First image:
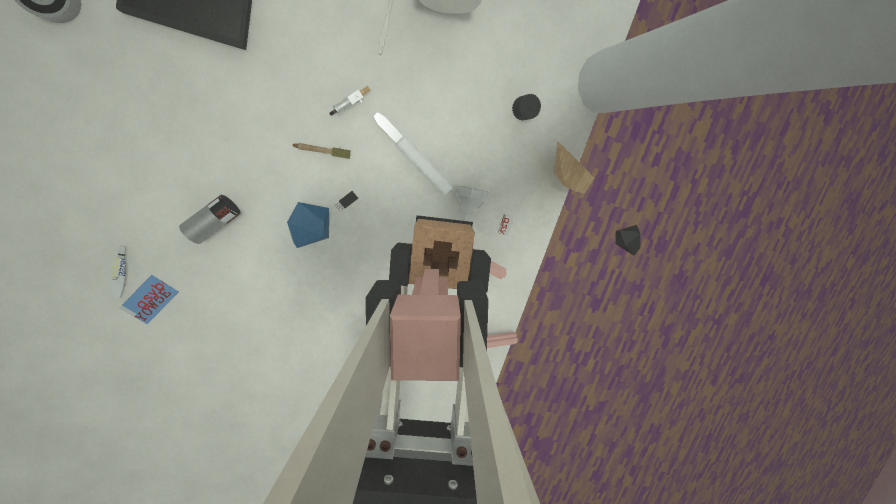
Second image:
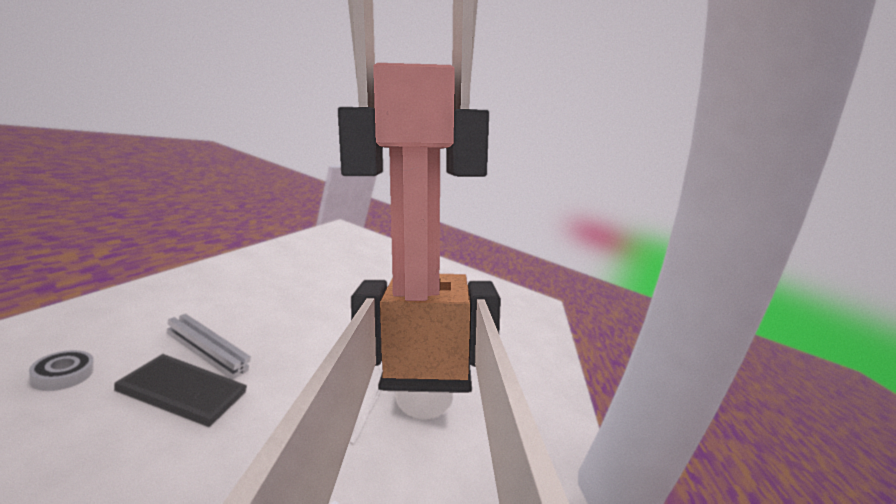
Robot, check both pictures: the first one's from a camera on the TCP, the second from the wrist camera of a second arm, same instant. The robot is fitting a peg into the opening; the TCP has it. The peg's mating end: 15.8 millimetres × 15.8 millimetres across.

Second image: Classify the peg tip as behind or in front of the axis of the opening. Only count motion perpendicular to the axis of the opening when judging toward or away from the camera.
In front
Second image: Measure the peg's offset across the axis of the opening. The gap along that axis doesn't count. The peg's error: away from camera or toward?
Toward the camera.
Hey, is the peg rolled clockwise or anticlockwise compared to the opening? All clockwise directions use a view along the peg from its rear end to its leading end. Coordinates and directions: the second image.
Anticlockwise
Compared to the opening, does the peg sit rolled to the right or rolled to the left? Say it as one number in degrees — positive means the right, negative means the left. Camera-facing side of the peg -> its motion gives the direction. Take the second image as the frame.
6
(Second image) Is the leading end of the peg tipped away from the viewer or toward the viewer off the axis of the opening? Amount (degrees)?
0°
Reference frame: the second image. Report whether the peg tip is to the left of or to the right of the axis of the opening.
Left
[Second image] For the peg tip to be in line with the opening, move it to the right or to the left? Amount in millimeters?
Right, 4.3 mm
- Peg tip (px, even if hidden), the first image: (431, 283)
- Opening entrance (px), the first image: (441, 258)
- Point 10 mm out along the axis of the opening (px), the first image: (441, 263)
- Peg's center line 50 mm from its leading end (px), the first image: (427, 323)
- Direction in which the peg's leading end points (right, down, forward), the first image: [0.00, -0.17, 0.98]
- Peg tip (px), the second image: (416, 292)
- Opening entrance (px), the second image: (427, 285)
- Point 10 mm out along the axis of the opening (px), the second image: (427, 260)
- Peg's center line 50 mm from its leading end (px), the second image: (414, 143)
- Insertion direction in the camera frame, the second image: [-0.01, 0.97, 0.23]
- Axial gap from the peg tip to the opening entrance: 2.3 mm
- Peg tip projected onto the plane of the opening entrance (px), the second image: (416, 298)
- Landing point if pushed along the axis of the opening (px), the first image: (432, 282)
